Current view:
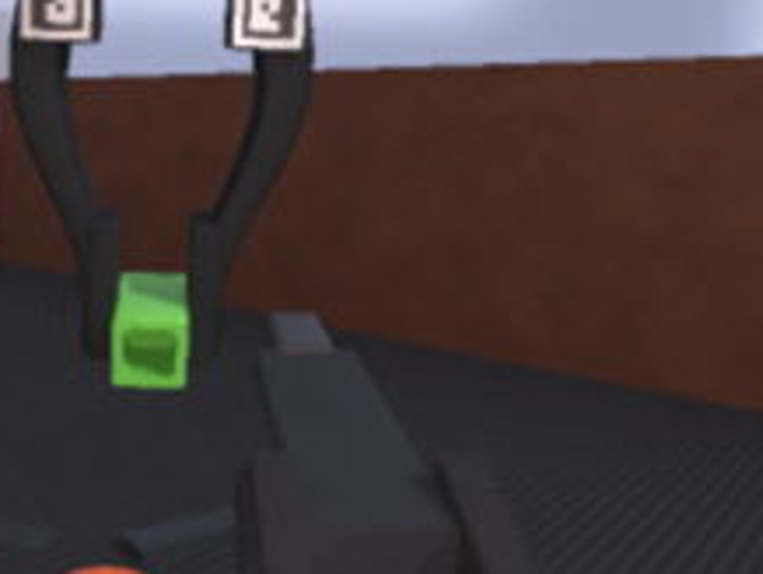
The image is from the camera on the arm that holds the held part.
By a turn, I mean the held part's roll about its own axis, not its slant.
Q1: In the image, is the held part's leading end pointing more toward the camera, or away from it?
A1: away

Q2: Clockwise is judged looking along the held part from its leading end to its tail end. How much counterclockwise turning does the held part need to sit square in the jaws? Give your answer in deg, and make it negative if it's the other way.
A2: 0.0

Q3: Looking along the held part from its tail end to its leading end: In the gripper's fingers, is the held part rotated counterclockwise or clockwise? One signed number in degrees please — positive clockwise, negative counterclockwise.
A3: 0.0
